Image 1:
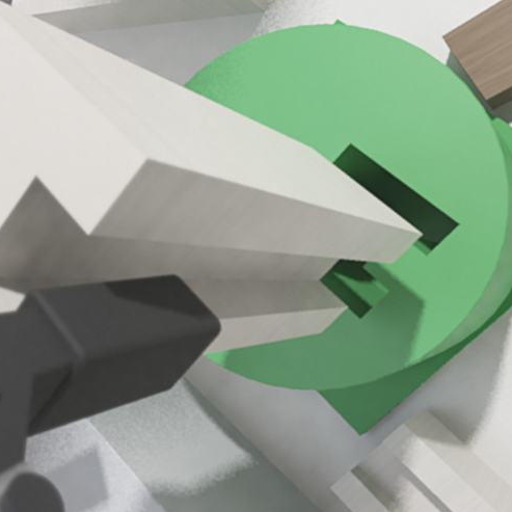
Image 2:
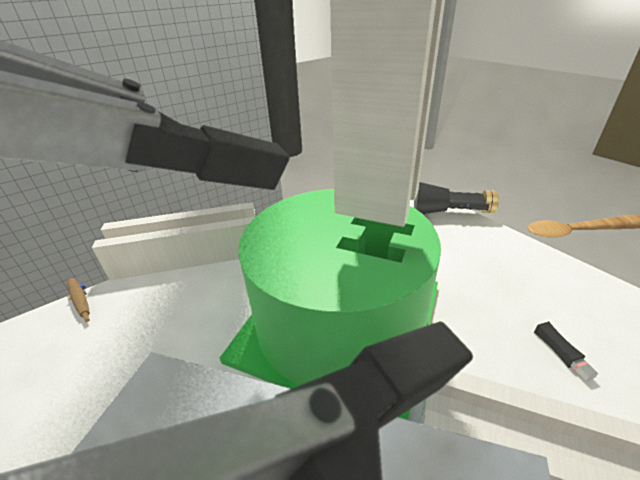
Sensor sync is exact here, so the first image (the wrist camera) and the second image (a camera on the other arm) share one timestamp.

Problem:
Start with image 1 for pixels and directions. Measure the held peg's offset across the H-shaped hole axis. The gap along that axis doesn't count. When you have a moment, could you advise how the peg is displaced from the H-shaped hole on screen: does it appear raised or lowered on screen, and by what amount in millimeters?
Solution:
Lowered, 5.0 mm

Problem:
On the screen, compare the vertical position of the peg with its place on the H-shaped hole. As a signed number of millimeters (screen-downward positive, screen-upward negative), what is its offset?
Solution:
+5.0 mm

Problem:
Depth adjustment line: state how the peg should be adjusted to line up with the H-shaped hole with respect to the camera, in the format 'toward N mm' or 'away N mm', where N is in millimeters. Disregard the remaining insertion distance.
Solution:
toward 2.3 mm
